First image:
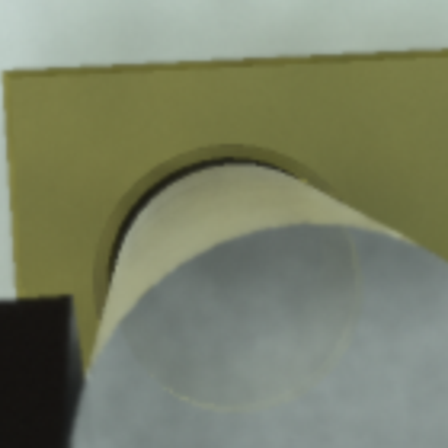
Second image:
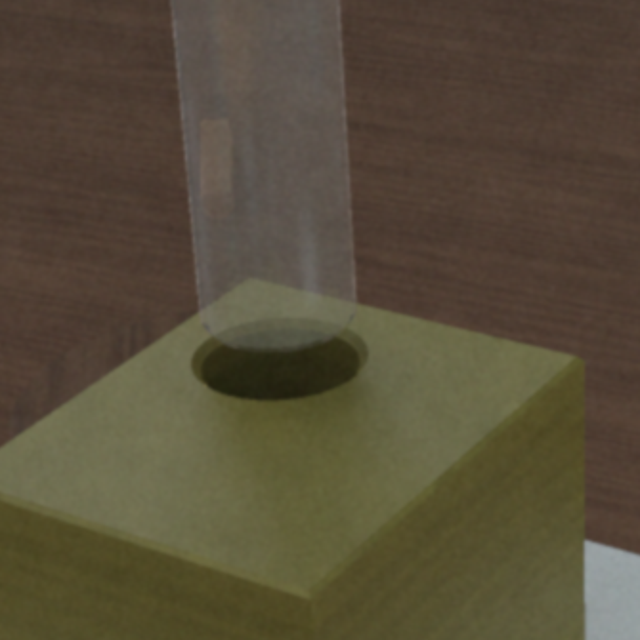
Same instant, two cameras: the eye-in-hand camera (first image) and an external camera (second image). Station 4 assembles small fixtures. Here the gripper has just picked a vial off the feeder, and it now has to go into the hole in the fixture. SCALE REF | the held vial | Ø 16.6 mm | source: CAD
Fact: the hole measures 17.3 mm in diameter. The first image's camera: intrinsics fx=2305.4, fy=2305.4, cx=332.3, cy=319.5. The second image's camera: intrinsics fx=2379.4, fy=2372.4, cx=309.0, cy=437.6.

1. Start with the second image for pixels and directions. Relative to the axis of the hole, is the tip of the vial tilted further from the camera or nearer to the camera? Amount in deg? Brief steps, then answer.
If it were straight, the vial would be seen about 63° from end-on
It's seen about 63° from end-on
Its tail end leans 63 - 63 = 0°
So: 0°
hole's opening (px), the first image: (231, 282)
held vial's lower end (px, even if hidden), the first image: (238, 287)
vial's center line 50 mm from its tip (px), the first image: (276, 375)
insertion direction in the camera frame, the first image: [-0.07, -0.09, 0.99]
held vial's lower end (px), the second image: (279, 319)
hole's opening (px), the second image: (279, 357)
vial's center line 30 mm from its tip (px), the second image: (259, 52)
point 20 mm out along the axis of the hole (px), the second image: (266, 186)
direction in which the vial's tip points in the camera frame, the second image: [0.06, 0.87, 0.49]
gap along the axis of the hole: 4.6 mm
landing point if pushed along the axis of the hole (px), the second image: (282, 358)
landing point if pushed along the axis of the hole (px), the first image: (236, 282)
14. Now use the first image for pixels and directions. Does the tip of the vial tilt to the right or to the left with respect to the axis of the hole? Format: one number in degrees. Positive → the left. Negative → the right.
0
